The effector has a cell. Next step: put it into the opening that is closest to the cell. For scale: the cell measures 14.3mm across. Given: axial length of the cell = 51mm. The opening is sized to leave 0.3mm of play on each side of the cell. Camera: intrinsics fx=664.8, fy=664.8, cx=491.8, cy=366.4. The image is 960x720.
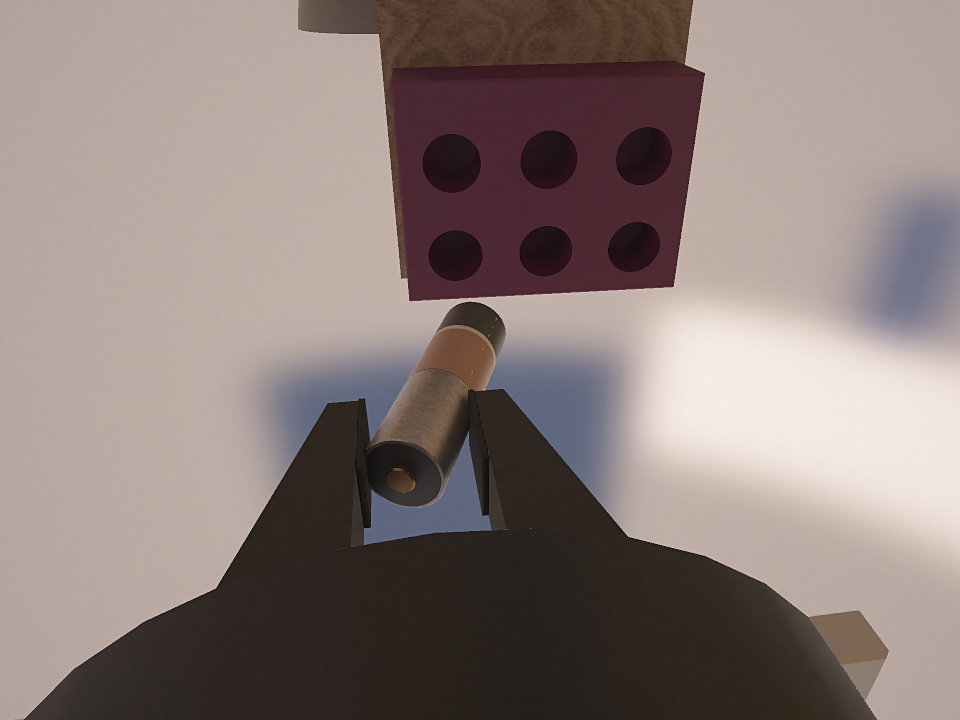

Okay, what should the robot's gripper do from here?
Tilt the cell's tail end 17.7° to the right and 2.4° further from the camera, pivoting on its tip. Move the cell 2 mm to the left. Then push it straight in.

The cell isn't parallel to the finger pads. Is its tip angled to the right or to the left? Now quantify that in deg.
20.4° right

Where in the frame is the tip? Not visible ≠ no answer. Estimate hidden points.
(474, 330)

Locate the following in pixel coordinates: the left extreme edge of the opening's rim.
(428, 260)

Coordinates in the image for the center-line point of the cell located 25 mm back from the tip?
(444, 391)

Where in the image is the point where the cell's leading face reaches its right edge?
(506, 329)

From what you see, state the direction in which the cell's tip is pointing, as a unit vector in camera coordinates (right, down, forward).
[0.21, -0.51, 0.83]

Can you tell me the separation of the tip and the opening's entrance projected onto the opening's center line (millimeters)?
42

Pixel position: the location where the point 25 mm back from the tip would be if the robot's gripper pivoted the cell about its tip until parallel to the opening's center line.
(484, 392)

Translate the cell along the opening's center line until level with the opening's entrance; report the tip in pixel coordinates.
(462, 256)

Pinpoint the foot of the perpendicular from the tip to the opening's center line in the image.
(465, 329)
